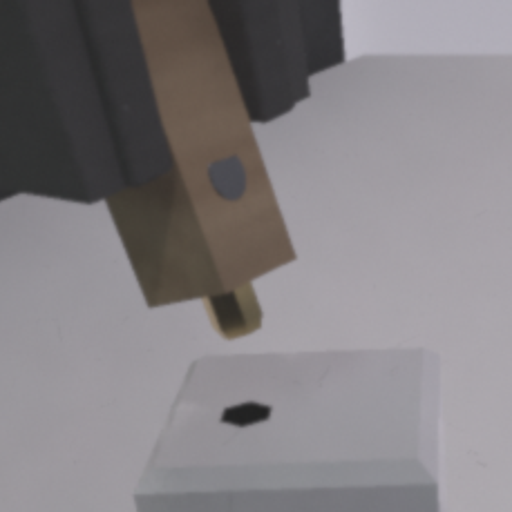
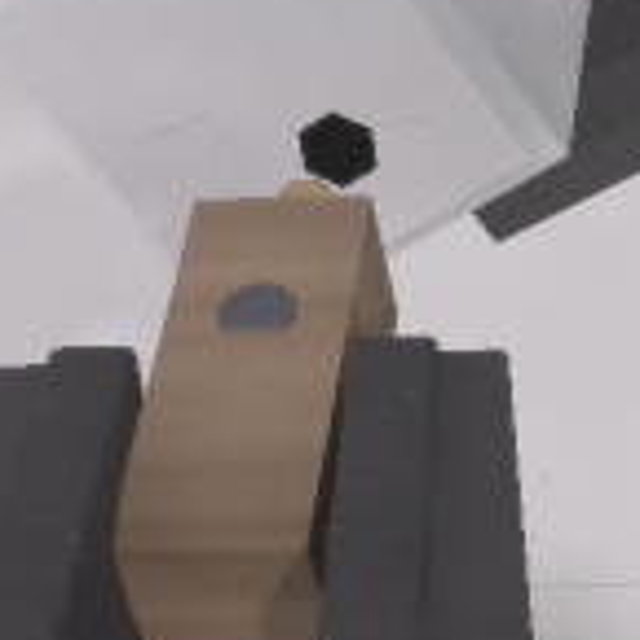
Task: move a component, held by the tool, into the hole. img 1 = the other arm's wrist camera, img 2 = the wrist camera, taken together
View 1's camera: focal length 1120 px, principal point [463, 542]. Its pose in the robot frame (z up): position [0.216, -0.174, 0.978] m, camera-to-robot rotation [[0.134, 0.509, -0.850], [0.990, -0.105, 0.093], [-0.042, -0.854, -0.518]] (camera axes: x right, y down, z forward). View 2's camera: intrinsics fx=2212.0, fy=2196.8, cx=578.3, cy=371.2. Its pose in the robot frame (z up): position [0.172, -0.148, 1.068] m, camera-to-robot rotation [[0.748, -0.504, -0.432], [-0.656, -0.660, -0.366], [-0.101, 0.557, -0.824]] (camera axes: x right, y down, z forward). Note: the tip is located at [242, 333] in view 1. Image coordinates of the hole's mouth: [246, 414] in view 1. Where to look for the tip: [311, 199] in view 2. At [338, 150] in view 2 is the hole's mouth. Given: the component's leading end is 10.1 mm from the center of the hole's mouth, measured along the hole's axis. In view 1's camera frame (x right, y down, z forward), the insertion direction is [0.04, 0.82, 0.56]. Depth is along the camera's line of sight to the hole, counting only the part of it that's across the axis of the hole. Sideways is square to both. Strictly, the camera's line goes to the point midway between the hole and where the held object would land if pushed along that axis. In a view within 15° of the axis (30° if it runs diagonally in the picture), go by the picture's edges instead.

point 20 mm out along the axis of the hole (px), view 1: [218, 244]
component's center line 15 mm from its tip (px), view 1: [191, 196]
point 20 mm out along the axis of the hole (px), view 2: [292, 282]
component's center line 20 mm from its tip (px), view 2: [266, 417]
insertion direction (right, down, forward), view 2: [0.06, -0.53, 0.85]
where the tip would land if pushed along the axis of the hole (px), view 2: [333, 136]
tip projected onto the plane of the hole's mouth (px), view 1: [255, 415]
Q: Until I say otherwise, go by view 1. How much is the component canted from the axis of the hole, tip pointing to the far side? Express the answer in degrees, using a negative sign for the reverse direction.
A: -13
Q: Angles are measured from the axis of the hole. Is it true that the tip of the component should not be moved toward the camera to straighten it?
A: Yes
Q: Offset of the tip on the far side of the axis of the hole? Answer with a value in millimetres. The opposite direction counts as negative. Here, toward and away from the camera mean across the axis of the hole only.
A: -1
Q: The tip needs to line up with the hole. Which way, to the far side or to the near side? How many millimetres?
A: 1 mm to the far side
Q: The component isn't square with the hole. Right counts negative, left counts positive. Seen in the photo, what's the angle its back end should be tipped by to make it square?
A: -12°
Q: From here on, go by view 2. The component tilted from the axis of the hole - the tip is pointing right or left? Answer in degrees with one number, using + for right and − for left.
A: -5
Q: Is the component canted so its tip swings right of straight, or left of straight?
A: Left
